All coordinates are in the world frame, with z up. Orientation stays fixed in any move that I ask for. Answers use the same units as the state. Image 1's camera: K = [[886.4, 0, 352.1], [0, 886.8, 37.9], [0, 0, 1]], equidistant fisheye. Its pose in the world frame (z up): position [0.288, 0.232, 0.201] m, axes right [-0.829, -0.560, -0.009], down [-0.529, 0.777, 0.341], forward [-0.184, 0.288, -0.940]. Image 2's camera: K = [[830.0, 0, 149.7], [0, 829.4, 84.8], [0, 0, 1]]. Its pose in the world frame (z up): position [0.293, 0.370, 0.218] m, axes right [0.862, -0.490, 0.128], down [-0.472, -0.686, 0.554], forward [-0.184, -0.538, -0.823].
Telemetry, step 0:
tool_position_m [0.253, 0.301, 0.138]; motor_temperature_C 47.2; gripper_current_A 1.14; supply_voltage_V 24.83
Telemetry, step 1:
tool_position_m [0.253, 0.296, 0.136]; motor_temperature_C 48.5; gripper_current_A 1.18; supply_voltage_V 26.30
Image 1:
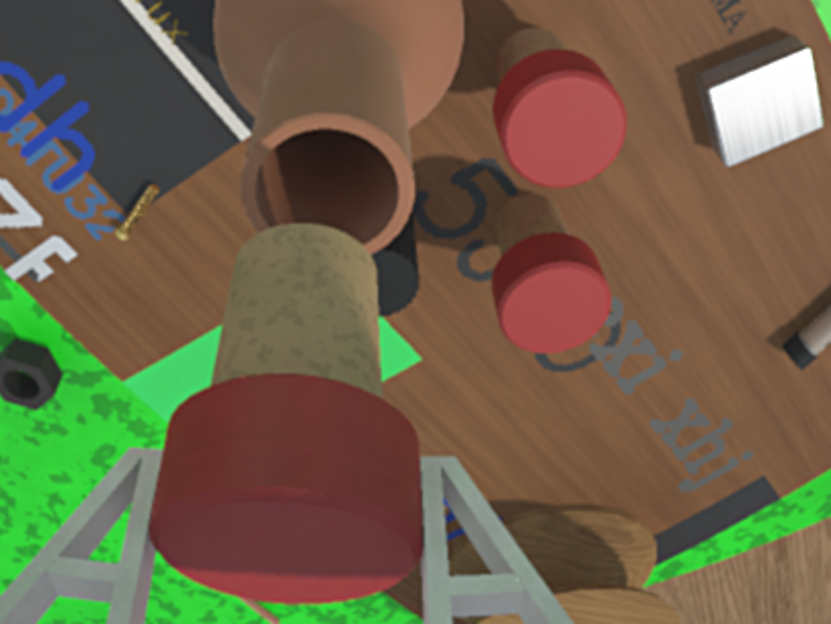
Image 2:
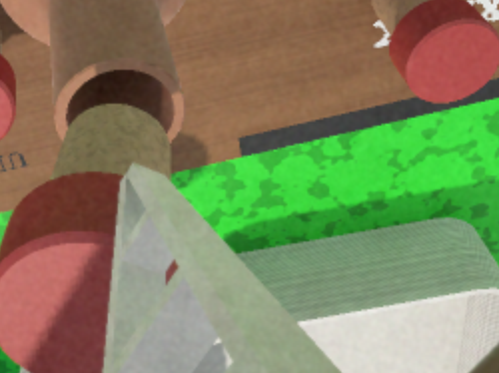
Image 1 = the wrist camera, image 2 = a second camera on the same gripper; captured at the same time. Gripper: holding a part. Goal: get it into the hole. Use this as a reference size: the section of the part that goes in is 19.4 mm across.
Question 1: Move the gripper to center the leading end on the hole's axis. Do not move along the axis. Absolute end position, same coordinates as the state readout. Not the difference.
[0.253, 0.292, 0.136]
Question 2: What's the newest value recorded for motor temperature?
48.5 C
